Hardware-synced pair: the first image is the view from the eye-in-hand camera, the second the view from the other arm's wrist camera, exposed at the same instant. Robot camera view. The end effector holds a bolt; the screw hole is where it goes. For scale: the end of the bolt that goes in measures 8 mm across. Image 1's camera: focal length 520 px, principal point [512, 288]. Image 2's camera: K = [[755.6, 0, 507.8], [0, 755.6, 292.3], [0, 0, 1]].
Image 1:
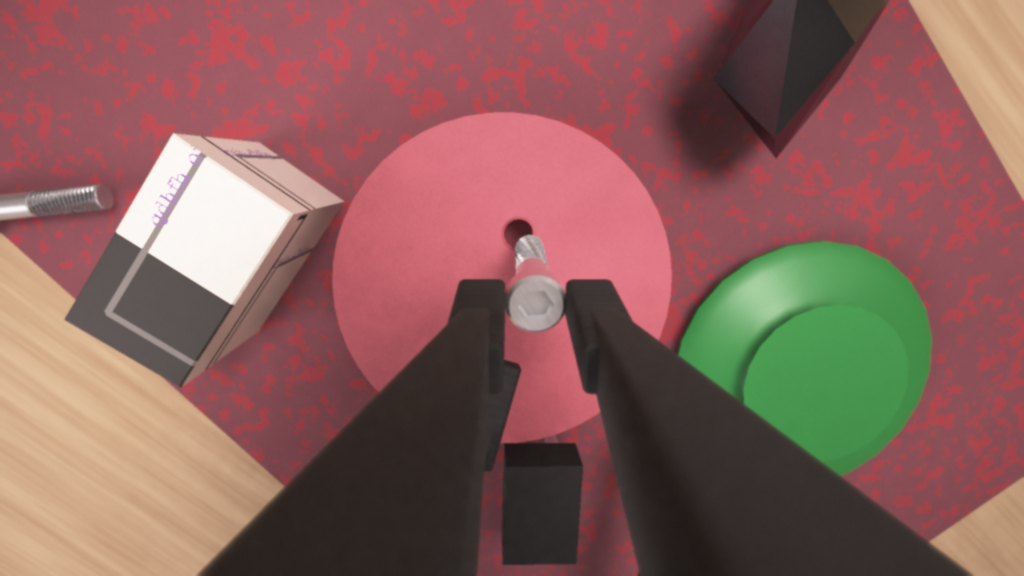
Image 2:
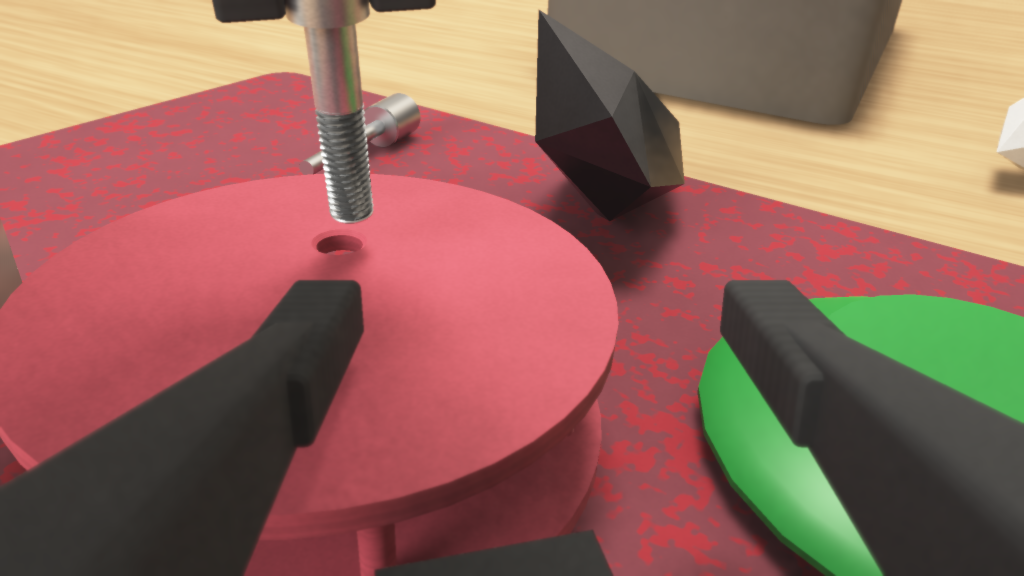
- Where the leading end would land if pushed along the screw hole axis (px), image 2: [354, 247]
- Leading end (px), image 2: [352, 212]
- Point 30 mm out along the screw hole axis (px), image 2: [326, 82]
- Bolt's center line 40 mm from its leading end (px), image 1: [535, 303]
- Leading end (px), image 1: [529, 248]

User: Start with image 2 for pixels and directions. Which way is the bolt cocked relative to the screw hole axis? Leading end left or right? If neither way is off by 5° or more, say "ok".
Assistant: ok
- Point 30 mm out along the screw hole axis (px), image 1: [527, 251]

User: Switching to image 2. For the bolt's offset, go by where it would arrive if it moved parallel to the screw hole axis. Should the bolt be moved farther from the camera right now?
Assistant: Yes

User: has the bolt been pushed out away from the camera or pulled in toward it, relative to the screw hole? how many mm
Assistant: pulled in toward the camera, 2.8 mm
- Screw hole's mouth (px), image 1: [519, 234]
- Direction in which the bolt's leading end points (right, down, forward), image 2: [-0.03, 0.77, 0.64]

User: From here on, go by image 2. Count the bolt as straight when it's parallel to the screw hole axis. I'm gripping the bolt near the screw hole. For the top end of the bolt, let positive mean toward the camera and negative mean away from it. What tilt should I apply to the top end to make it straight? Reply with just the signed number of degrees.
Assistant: -7

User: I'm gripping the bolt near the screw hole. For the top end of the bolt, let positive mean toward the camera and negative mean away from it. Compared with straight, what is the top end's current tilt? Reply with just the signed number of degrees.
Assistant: 7
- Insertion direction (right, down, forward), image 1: [-0.05, -0.23, 0.97]
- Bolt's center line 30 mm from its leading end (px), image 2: [332, 50]
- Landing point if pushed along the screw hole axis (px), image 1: [527, 244]
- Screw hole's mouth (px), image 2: [339, 241]
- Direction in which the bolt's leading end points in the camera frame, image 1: [0.00, -0.35, 0.94]

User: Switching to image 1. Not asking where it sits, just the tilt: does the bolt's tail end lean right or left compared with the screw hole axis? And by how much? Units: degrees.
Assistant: Left, 3°

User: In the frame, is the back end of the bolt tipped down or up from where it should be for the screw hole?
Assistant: down

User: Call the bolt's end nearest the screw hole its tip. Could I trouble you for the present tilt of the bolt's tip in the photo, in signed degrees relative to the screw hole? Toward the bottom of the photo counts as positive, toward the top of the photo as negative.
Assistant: -7°
